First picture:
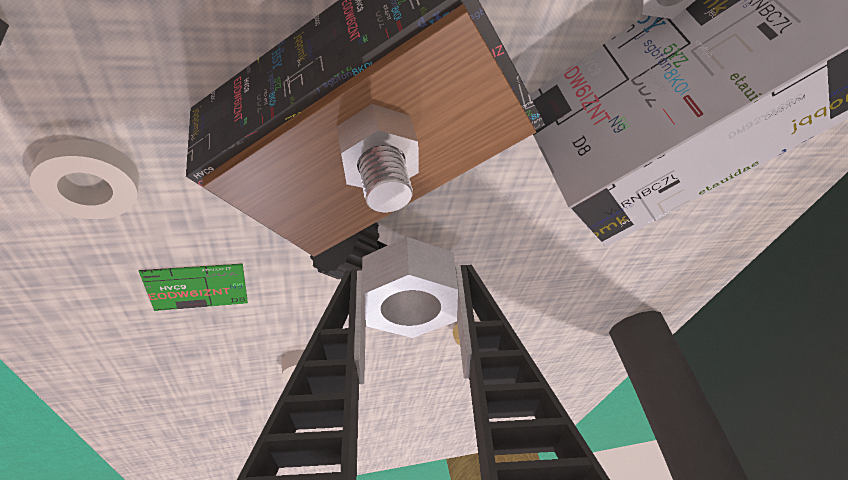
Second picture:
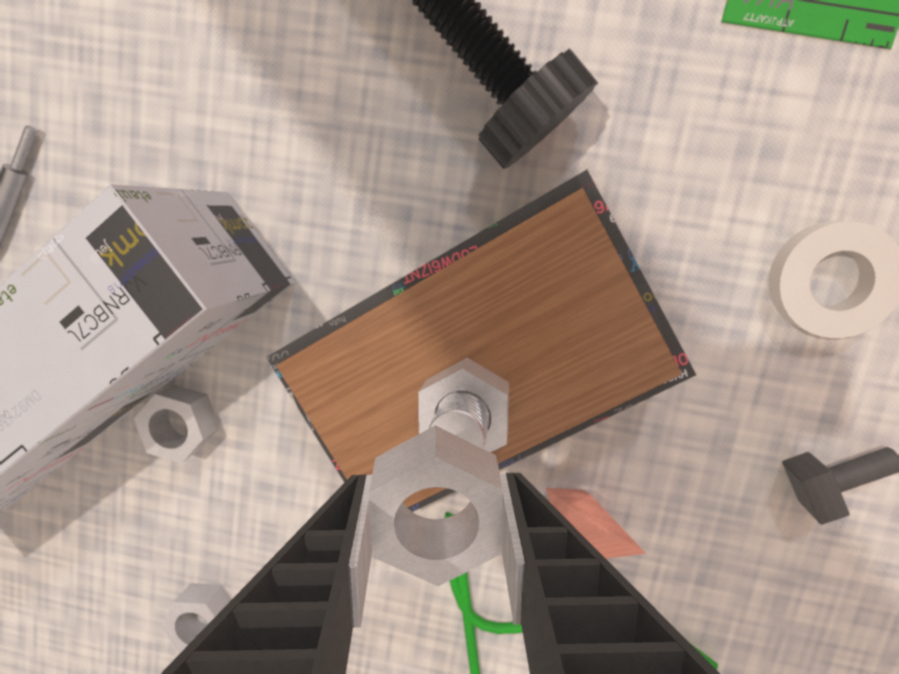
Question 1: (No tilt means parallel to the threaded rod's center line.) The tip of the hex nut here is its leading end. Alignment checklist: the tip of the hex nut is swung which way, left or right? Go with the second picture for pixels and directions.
left

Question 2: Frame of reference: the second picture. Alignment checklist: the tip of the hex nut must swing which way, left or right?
right

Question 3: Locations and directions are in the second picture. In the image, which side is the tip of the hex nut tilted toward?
Left

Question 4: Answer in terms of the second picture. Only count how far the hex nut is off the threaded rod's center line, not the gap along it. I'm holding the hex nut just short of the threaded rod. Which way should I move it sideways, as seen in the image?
Right.

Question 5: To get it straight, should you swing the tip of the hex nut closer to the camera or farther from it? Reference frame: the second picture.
farther

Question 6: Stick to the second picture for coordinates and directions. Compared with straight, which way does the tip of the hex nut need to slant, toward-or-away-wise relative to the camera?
Away from the camera
